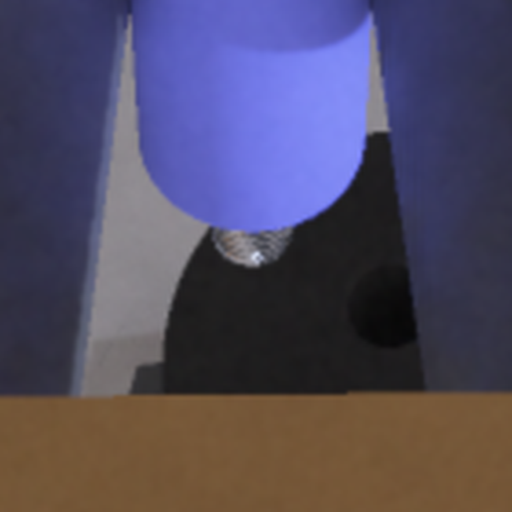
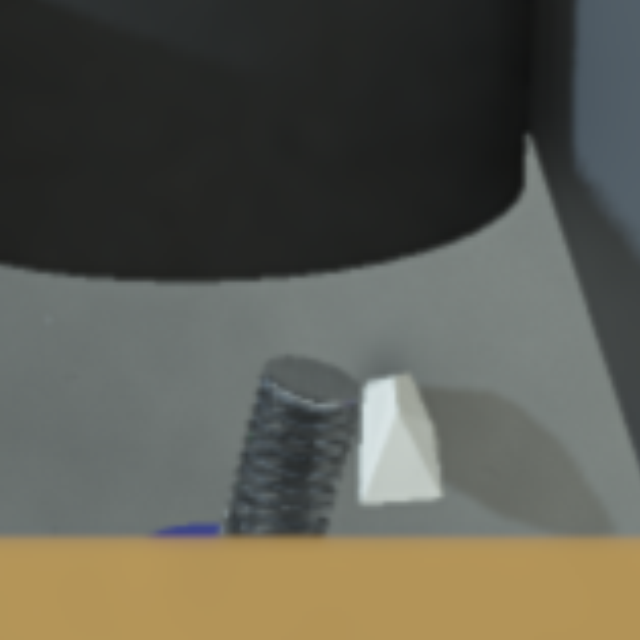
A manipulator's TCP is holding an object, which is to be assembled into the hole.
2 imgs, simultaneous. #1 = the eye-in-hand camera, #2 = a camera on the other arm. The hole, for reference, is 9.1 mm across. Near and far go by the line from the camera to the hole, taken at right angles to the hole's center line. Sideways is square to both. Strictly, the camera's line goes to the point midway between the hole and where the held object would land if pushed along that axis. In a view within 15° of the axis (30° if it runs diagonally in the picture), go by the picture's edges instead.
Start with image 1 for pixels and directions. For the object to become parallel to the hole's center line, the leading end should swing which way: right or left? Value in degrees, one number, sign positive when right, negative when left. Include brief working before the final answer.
Leading end at (252, 230)
30 mm back along its center line: (250, 49)
If it were straight, that would be at (166, 58)
The difference has a component of 80.8 px right
At about 12.05 px/mm, that's 80.8 / 12.05 = 6.7 mm
Its rear end leans asin(6.7 / 30) = 13° that way, so its leading end points left
Answer: +13

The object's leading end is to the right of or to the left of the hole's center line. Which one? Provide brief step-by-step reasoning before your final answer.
Leading end at (252, 230), hole at (390, 302)
Gap along the axis ≈ 17.4 mm
Pushed straight in, it lands at (292, 310)
Its miss has a component of 92.4 px left
Scale that way ≈ 9.65 px/mm
Offset = 92.4 / 9.65 = 9.6 mm
Answer: left

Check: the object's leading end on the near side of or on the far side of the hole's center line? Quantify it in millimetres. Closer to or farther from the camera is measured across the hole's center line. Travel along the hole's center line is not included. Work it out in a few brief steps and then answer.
Image 1: leading end at (252, 230), hole at (390, 302)
Image 2: leading end at (314, 378), hole at (174, 152)
Let g be the gap along the axis, d the offset away from image 1's camera, and s the offset to the right in image 1
s ≈ -9.6 mm
In image 1 it looks 10.9 mm out along the axis: 0.46 g + 0.89 d + 0.05 s = 10.9
In image 2 it looks 16.6 mm out along the axis: 0.96 g - 0.27 d - 0.1 s = 16.6
Solving: g = 17.4 mm, d = 3.8 mm
Answer: far side, 3.8 mm
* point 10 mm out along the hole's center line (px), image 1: (372, 257)
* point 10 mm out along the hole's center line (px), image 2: (174, 284)
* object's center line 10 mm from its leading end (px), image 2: (281, 500)
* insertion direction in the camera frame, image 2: [0.00, -0.99, -0.15]
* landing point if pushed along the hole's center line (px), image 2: (316, 150)

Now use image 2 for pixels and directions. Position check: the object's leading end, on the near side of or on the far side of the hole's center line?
far side
